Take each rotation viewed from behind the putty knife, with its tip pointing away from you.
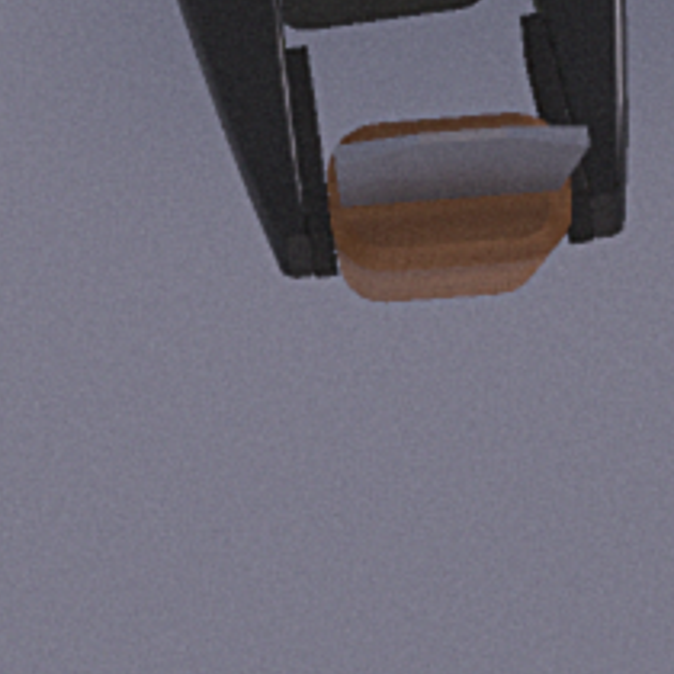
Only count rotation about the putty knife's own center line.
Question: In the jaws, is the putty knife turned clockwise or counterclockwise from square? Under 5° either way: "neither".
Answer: neither

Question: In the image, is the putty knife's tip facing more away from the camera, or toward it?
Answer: Toward
